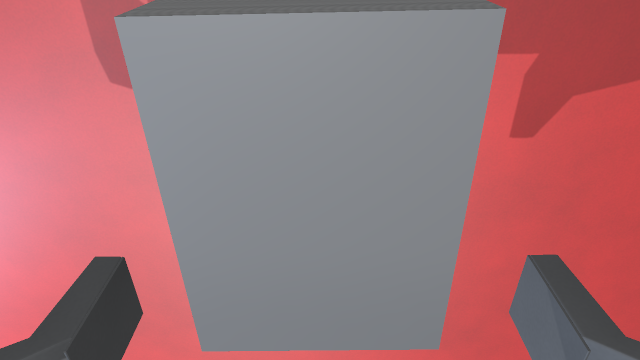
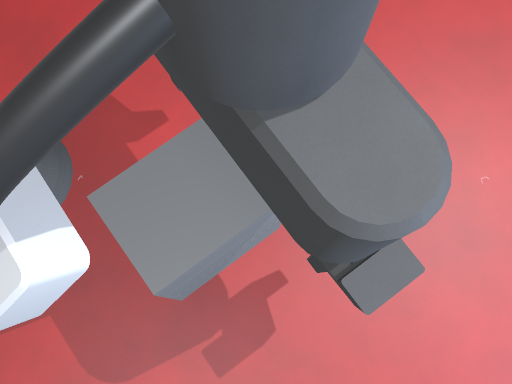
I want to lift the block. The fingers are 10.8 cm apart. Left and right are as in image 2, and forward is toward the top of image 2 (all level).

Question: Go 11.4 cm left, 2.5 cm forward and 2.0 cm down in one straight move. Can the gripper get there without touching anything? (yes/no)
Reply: no
